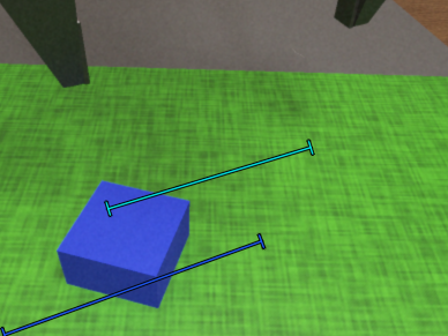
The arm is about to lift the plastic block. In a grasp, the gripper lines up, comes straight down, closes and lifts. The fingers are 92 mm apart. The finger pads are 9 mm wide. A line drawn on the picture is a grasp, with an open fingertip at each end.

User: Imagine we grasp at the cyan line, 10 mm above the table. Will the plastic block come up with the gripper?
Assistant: No.
